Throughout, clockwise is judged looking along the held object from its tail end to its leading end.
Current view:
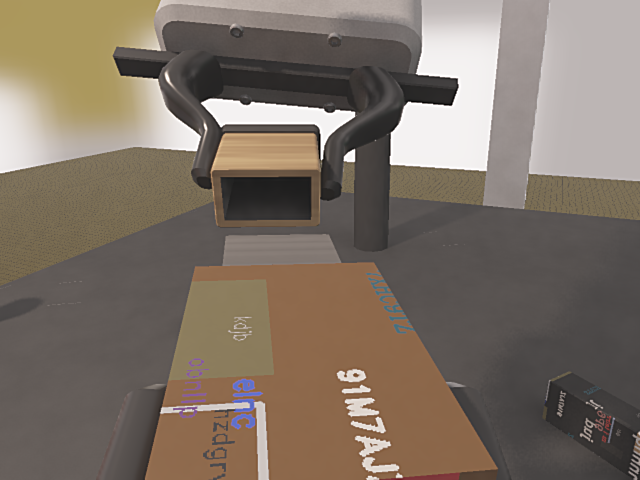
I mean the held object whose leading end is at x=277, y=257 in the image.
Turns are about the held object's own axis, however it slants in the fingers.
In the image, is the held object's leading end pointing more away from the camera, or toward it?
Away
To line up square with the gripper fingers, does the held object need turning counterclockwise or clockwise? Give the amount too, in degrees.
Counterclockwise, 1°
